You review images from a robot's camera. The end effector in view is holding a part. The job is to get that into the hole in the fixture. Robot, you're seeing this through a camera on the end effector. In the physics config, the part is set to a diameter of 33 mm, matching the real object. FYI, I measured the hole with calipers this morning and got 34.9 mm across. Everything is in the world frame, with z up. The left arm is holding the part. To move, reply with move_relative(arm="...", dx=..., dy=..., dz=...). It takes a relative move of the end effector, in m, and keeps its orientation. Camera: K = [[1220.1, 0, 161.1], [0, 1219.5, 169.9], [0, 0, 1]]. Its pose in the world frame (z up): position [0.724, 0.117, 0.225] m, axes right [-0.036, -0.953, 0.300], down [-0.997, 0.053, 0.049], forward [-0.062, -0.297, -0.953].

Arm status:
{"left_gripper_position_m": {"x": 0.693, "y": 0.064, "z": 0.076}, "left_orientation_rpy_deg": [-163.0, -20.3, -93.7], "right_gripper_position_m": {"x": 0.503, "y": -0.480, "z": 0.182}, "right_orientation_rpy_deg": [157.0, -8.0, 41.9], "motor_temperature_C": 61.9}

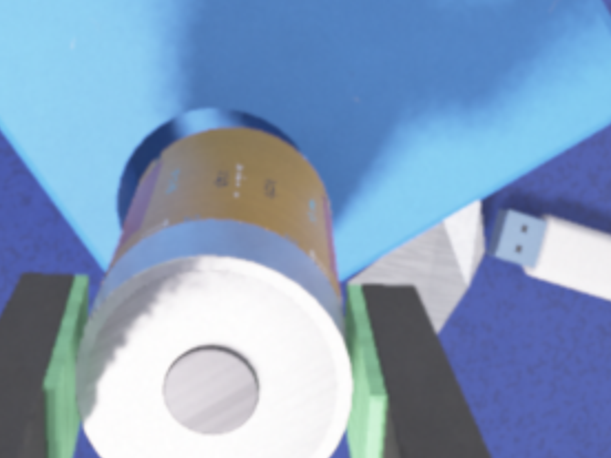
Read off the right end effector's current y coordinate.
-0.480
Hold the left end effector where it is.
move_relative(arm="left", dx=0.000, dy=0.000, dz=0.000)
